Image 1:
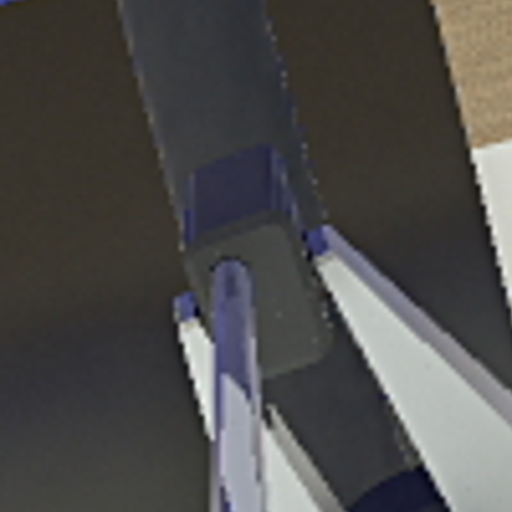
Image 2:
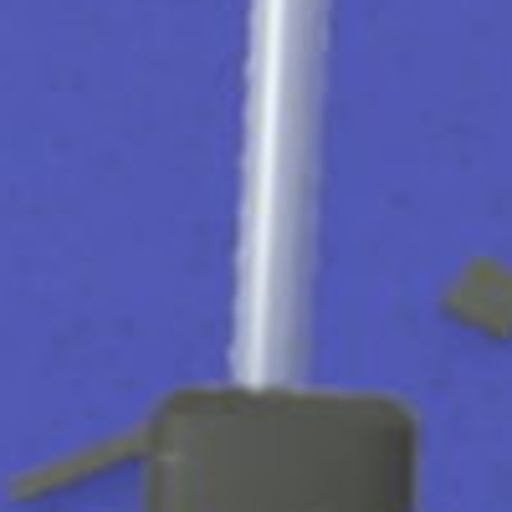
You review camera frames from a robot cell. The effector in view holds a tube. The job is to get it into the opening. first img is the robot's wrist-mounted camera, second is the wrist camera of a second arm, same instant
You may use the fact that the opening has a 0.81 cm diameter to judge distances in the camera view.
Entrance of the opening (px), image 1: (230, 277)
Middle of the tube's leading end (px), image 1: (230, 277)
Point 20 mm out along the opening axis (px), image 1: (231, 306)
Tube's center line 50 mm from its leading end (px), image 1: (234, 359)
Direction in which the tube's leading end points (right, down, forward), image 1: [0.01, -0.44, 0.90]
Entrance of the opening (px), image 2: (269, 387)
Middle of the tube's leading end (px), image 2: (269, 385)
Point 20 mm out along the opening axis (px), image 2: (281, 177)
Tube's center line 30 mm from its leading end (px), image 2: (287, 68)
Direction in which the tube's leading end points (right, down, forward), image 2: [-0.05, 1.00, 0.07]
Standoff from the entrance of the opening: 0 mm
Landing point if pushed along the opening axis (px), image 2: (269, 387)
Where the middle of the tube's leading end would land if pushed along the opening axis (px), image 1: (230, 277)
